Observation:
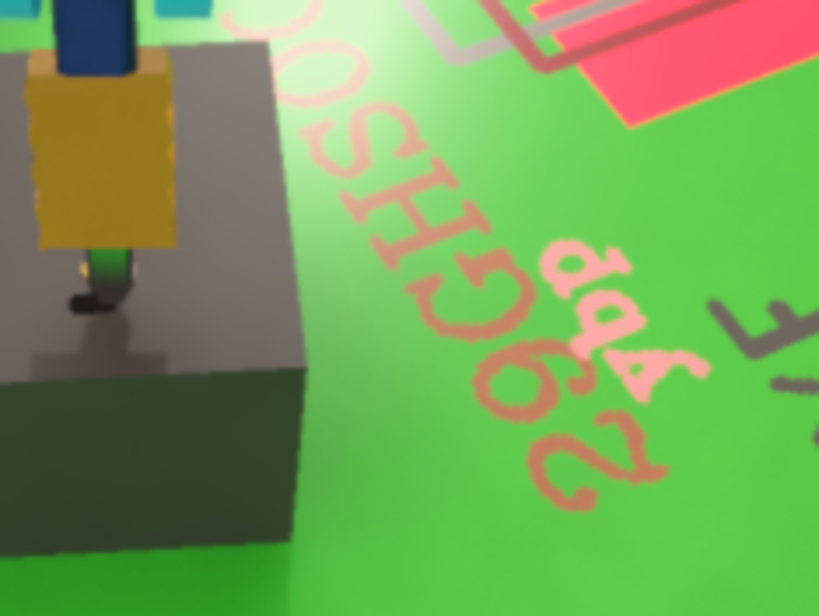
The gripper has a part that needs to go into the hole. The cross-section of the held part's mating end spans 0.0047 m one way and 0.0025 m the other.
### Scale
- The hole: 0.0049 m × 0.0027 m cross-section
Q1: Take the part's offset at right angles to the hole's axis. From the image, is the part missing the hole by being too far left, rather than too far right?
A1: No
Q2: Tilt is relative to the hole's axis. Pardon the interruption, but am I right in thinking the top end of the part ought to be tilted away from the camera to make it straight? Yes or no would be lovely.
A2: No
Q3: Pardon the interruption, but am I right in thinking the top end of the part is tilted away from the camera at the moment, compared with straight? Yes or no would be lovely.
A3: Yes
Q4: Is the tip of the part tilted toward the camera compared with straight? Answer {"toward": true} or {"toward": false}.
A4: {"toward": true}
